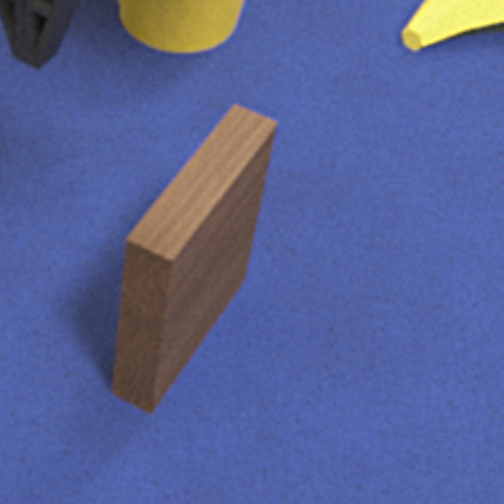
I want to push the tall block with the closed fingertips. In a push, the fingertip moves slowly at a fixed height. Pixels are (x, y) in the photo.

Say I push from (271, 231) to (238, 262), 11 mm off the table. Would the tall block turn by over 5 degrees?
No
